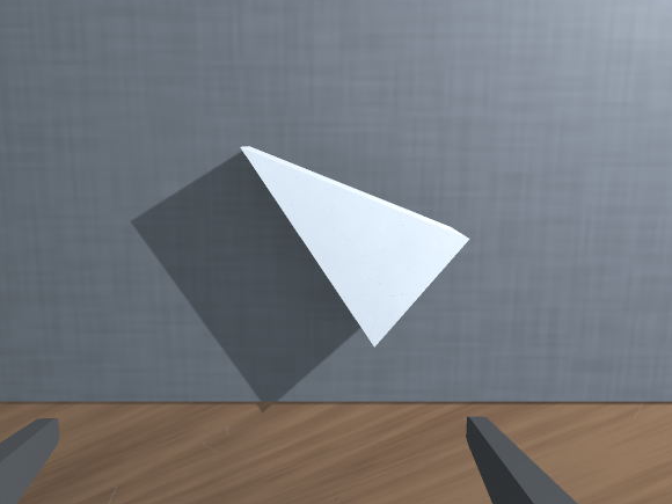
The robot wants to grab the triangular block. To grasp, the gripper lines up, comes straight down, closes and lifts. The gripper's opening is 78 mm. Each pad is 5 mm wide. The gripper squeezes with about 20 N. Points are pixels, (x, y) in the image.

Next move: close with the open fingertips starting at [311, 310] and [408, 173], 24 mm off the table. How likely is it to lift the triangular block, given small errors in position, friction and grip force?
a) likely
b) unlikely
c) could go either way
a
